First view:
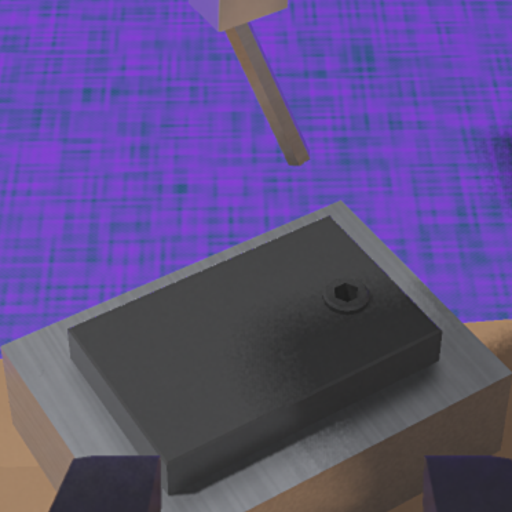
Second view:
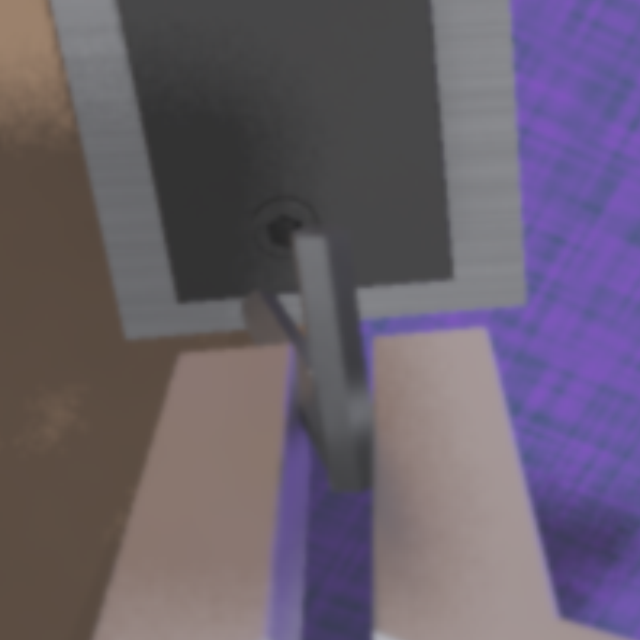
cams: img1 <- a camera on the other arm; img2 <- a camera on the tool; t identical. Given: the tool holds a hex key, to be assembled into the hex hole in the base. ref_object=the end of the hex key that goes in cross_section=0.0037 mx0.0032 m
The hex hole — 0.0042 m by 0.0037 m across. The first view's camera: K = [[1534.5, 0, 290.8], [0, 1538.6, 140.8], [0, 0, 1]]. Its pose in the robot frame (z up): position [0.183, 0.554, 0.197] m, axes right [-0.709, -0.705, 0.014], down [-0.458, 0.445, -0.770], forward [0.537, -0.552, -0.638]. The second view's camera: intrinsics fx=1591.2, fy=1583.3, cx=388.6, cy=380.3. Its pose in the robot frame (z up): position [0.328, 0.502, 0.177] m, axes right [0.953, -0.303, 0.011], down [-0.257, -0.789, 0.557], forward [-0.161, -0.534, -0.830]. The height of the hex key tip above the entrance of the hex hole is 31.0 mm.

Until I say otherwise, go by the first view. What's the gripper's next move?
Tilt the hex key's back end 21.5° right, pivoting on its leading end. Move the hex key 8 mm right and 5 mm away from the camera. Then guide it straight in.
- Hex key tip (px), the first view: (299, 159)
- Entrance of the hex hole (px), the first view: (346, 292)
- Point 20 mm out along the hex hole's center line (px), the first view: (351, 196)
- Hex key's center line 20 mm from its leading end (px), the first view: (247, 47)
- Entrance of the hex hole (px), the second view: (285, 231)
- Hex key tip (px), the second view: (259, 309)
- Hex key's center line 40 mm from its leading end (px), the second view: (346, 447)
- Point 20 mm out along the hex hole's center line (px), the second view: (276, 330)
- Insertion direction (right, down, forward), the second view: [-0.01, -0.56, 0.83]
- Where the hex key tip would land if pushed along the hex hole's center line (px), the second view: (276, 154)
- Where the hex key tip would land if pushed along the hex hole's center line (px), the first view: (296, 314)
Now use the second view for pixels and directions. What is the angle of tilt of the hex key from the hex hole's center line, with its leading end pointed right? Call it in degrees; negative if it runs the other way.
-9.5
